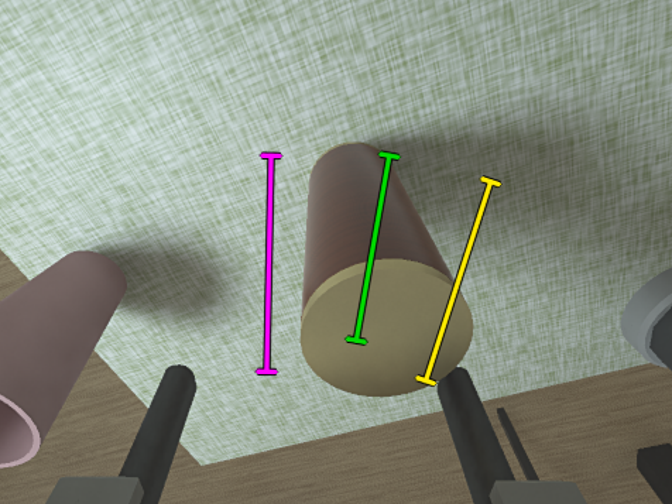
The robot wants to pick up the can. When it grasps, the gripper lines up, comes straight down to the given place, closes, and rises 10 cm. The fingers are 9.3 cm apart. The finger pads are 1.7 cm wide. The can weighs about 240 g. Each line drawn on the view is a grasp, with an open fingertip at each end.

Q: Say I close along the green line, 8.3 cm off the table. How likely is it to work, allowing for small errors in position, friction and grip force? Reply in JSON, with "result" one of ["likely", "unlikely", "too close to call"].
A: {"result": "likely"}
